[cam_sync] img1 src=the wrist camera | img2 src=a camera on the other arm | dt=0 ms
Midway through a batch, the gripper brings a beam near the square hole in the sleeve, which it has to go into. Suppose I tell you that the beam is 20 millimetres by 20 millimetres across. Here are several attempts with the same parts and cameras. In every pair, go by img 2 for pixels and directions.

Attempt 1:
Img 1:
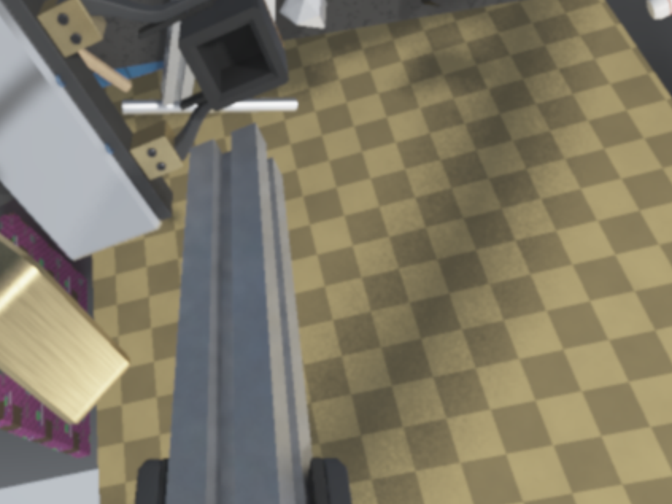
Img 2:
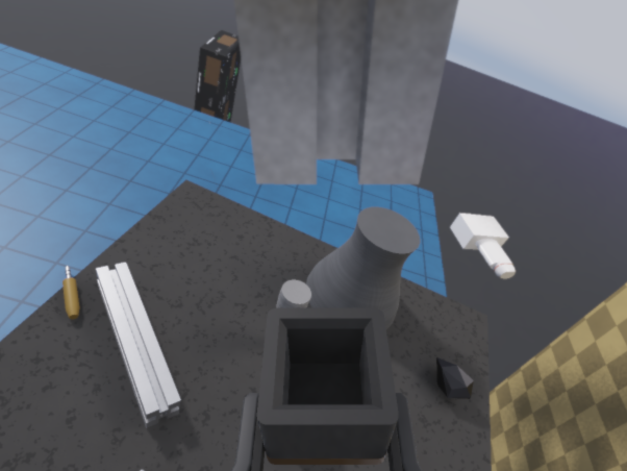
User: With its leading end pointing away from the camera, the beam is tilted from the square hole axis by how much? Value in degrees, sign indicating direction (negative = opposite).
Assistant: 0
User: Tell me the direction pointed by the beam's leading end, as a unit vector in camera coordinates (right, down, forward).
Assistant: [0.00, 0.71, 0.70]

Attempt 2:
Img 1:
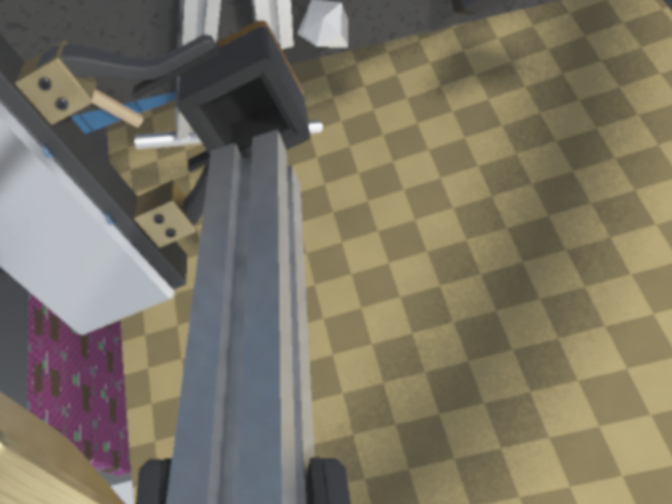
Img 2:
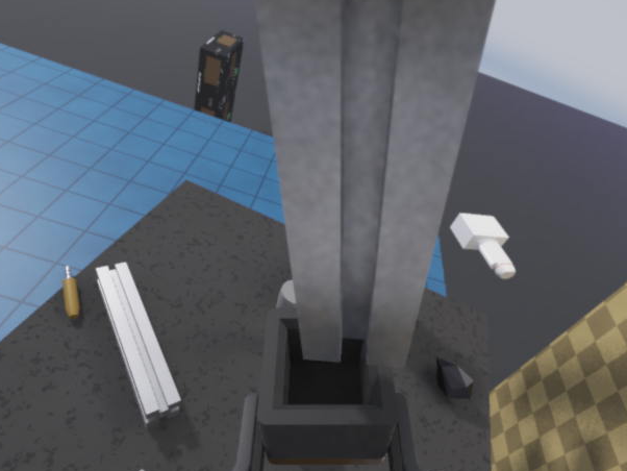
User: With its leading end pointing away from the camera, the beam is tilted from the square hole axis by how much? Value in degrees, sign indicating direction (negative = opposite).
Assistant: 3
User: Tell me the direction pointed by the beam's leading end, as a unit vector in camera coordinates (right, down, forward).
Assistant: [0.04, 0.68, 0.73]

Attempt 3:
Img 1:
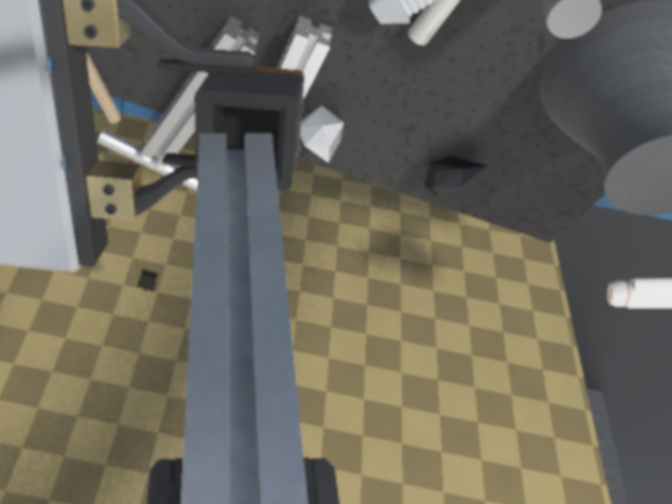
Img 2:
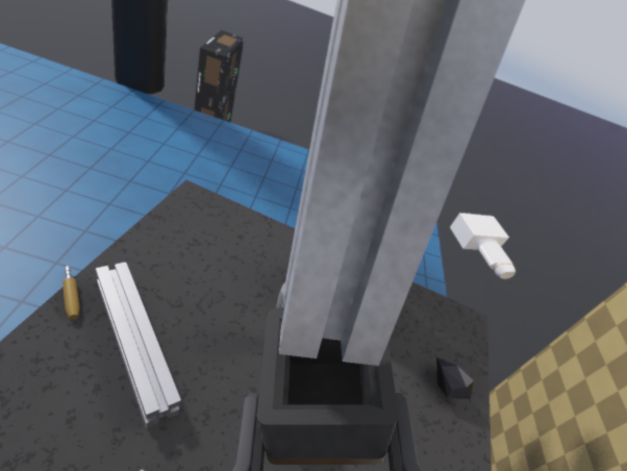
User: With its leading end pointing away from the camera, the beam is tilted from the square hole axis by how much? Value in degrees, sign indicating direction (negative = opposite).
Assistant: -12
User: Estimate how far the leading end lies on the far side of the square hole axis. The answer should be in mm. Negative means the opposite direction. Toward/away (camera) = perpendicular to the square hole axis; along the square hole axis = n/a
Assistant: 0
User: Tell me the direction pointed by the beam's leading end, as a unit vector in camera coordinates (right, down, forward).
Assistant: [-0.18, 0.82, 0.54]

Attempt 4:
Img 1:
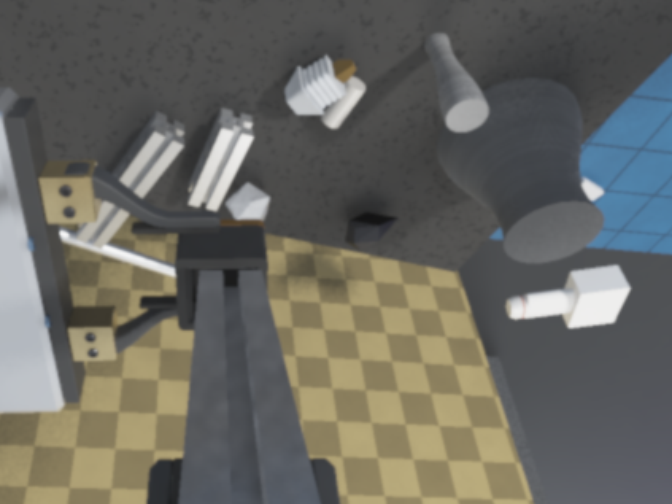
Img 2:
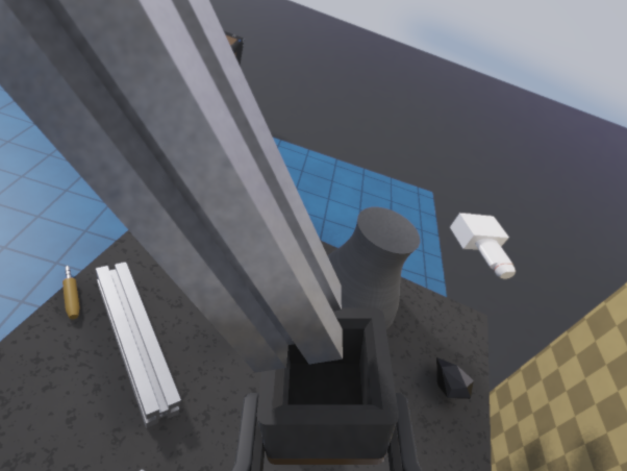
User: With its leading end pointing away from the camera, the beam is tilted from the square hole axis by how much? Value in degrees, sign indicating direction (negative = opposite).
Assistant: -1
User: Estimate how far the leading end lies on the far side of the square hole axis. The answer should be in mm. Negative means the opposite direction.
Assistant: 3
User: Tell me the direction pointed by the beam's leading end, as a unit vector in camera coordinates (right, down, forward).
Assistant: [0.33, 0.68, 0.65]

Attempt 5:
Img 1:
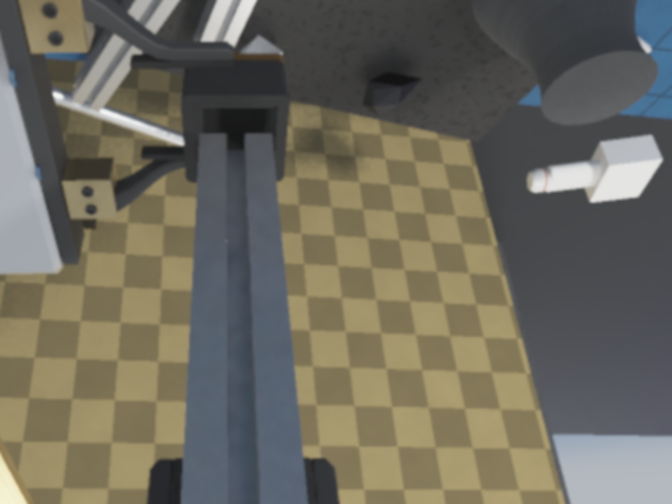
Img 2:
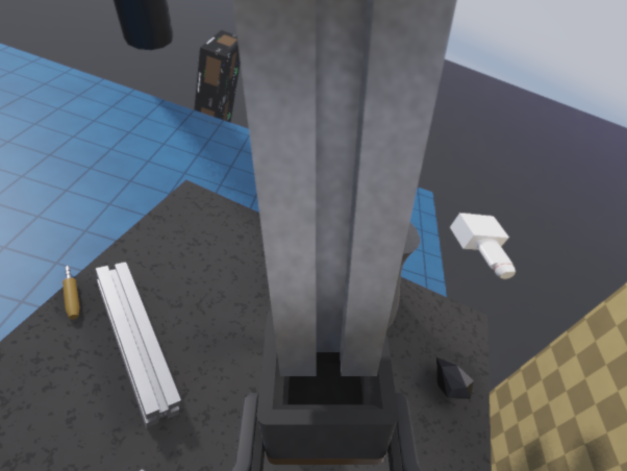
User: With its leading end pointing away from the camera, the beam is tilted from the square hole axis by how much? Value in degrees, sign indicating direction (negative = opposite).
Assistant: 0
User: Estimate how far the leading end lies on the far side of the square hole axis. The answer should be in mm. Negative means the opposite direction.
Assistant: 0
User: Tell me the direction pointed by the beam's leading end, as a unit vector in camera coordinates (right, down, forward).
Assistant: [0.00, 0.71, 0.70]
